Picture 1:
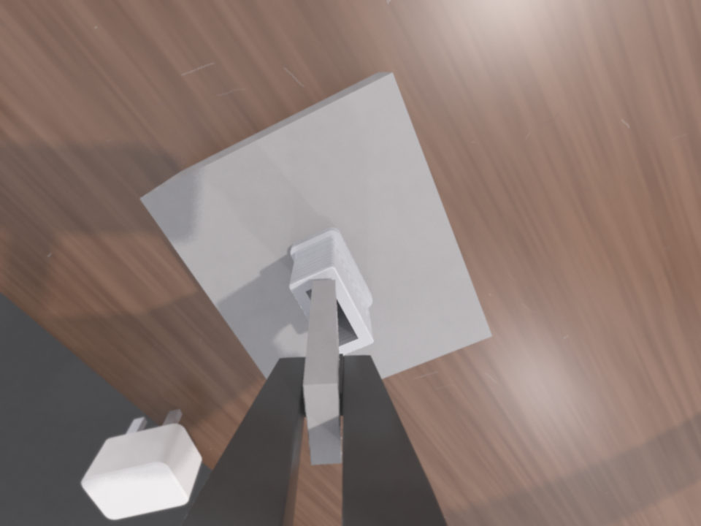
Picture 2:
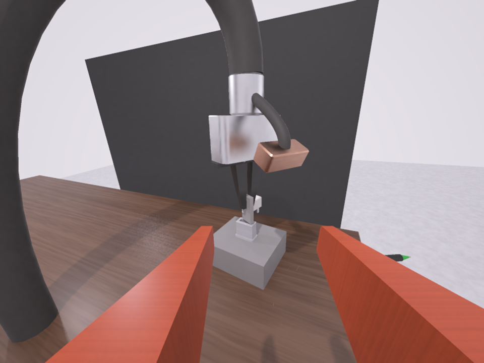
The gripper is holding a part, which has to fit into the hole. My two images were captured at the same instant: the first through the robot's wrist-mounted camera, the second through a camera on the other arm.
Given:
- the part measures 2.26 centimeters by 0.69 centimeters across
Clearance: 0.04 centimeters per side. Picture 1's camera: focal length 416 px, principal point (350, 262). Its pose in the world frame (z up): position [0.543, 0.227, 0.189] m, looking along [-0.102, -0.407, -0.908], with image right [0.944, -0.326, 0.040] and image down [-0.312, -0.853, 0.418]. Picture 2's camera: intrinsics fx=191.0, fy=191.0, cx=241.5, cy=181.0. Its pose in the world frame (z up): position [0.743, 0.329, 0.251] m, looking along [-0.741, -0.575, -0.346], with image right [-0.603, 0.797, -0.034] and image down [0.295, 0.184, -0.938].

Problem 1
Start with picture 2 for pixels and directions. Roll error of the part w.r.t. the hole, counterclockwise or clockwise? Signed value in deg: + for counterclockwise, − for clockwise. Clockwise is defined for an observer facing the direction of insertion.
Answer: -23
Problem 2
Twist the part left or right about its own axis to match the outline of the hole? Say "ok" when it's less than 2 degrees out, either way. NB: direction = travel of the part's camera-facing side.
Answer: right
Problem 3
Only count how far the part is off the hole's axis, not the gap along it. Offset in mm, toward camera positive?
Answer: 1.2 mm
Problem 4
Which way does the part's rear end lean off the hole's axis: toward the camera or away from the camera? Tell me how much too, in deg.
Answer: 0 degrees
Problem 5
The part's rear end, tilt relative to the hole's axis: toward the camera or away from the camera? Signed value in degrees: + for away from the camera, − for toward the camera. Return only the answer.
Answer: 0
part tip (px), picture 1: (326, 312)
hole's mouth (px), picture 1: (332, 315)
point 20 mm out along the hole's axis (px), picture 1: (332, 354)
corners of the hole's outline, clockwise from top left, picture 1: (305, 291), (327, 281), (358, 338), (337, 347)
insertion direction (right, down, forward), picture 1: [-0.04, -0.42, 0.91]
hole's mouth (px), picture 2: (246, 221)
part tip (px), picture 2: (247, 220)
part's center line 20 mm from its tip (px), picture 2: (247, 210)
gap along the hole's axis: 2.3 mm
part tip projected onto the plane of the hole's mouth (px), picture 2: (247, 221)
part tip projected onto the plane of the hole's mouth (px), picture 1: (326, 308)
